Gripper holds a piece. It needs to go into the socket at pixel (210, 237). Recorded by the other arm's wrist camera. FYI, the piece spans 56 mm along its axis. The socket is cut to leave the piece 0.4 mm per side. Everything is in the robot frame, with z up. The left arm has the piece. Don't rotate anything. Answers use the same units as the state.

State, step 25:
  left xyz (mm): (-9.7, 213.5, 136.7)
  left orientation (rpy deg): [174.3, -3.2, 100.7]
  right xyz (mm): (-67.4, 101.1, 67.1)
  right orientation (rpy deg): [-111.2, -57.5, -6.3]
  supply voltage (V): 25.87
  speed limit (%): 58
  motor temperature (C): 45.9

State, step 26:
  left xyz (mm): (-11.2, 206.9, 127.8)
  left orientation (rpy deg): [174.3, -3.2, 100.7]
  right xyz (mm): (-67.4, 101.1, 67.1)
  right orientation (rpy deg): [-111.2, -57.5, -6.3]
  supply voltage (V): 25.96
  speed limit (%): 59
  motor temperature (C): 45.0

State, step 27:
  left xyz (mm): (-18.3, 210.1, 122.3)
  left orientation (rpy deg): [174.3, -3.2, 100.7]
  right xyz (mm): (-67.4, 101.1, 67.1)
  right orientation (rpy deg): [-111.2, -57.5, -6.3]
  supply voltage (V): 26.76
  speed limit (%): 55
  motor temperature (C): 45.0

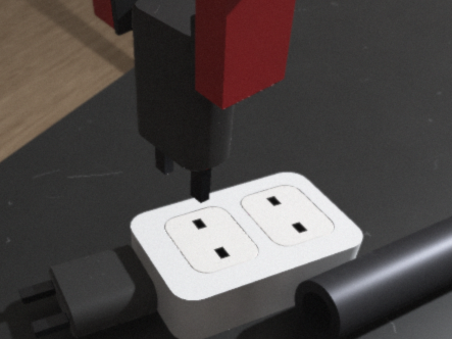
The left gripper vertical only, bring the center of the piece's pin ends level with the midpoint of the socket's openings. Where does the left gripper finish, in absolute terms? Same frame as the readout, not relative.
(-18.3, 210.1, 81.6)
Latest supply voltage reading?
26.76 V
